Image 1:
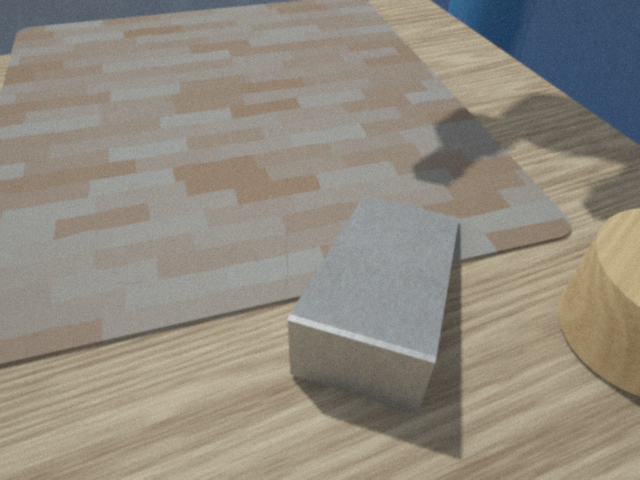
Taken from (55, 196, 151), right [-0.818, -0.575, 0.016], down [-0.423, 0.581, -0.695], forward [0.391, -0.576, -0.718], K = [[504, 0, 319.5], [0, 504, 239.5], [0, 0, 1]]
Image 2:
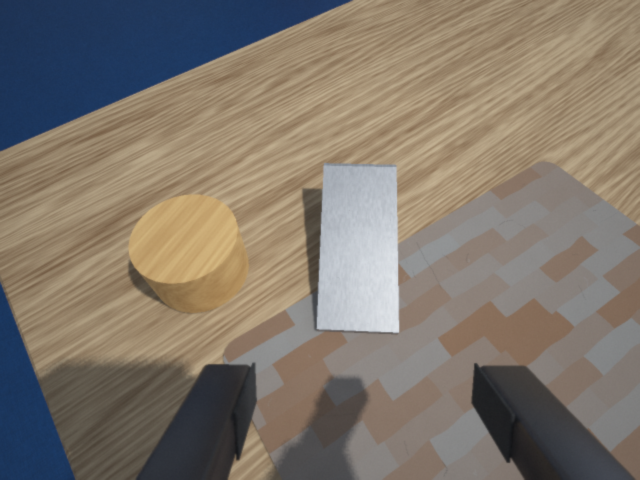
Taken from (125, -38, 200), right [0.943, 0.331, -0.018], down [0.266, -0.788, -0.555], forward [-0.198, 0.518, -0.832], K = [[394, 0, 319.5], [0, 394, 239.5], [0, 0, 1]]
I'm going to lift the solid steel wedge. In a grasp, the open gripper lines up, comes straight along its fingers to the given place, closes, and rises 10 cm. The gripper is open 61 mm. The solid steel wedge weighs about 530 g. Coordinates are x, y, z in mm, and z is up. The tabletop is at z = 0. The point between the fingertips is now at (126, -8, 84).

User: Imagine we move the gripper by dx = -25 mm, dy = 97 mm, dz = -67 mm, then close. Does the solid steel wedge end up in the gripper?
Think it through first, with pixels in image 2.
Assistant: Open fingertips: (305, 229) and (413, 229)
Their height above the table: 17 mm
Way in: clear.
The fingers overlap it by 6 mm from their tips.
Width at the pads: 42 mm
Once gripped, the pads press on it head-on.
Weight: about 530 g
Center of mass: (358, 230)
The pads can hold that.
Answer: Yes

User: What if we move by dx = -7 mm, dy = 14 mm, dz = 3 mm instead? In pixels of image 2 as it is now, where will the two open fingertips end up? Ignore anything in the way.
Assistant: (254, 325) and (459, 326)

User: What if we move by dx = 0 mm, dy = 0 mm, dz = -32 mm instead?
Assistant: (270, 405) and (444, 406)

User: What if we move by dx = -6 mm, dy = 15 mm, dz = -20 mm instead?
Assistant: (266, 349) and (441, 349)

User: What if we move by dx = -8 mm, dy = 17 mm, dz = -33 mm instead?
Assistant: (268, 352) and (429, 353)

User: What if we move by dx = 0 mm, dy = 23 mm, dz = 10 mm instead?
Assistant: (283, 296) and (493, 296)

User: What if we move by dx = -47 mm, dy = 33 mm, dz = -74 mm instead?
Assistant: (221, 323) and (341, 324)

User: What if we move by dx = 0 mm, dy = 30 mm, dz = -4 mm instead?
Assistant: (295, 296) and (480, 297)
